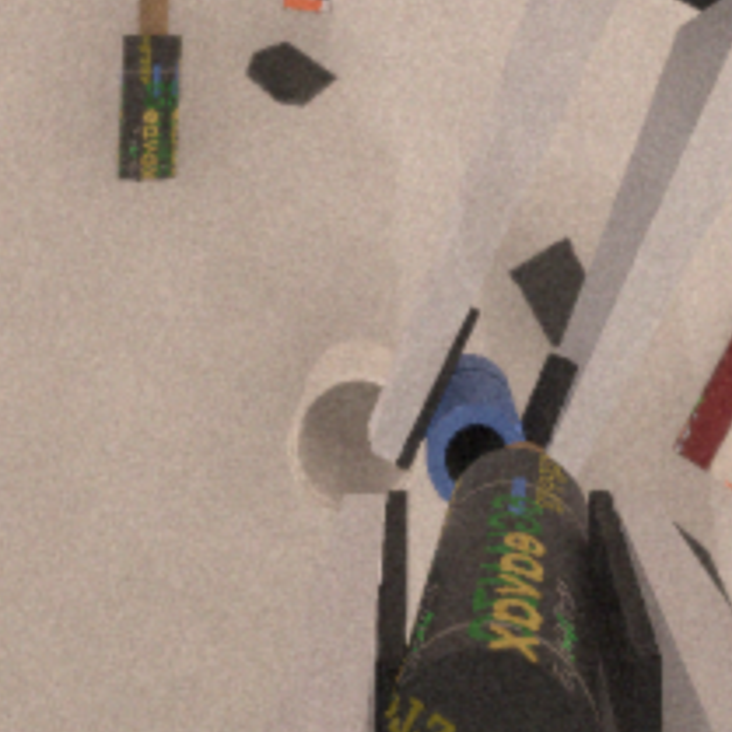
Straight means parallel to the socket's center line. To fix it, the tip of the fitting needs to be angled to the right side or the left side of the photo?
It needs to be angled to the left side.
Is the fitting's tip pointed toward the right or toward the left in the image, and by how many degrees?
Toward the right, 8°
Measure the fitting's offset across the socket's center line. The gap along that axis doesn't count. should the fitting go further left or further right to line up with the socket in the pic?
further left
